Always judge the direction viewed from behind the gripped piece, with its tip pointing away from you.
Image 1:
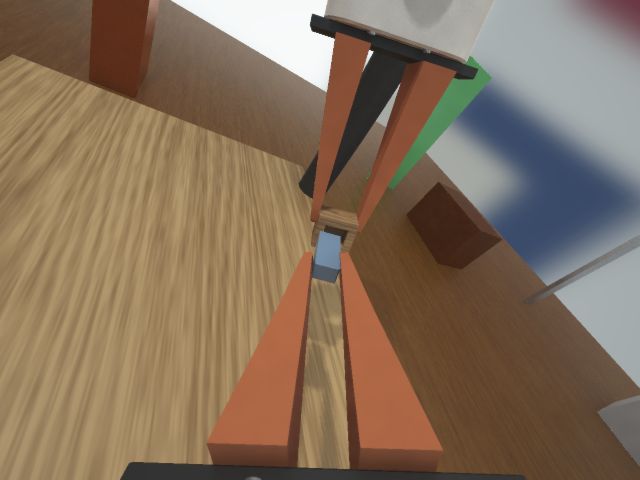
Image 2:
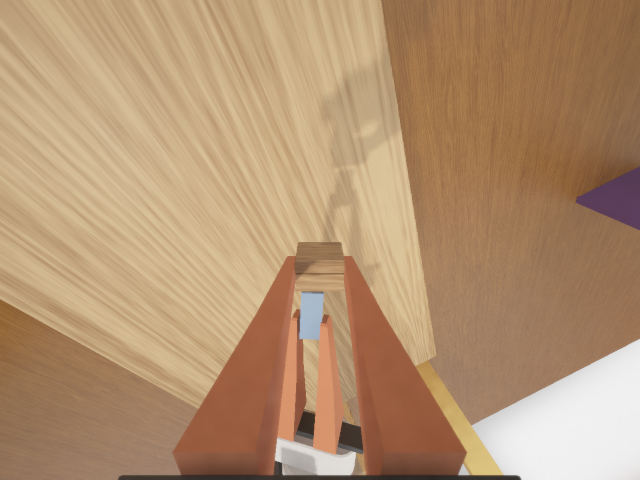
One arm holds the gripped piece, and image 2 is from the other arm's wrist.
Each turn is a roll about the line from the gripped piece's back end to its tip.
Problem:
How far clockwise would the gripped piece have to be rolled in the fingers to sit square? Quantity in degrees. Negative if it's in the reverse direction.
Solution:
-15
